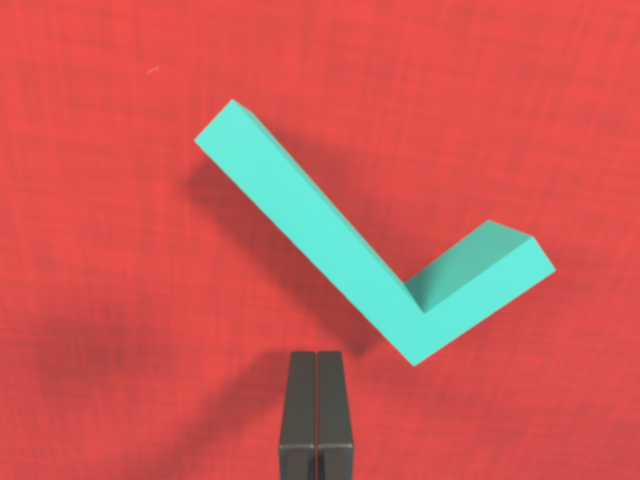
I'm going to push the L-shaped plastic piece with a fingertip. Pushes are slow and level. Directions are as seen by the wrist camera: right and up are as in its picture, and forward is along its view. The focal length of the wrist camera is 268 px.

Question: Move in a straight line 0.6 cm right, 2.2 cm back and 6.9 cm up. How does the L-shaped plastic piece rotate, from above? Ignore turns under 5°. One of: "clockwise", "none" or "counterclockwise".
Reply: clockwise

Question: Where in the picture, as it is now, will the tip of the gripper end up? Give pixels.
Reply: [332, 197]
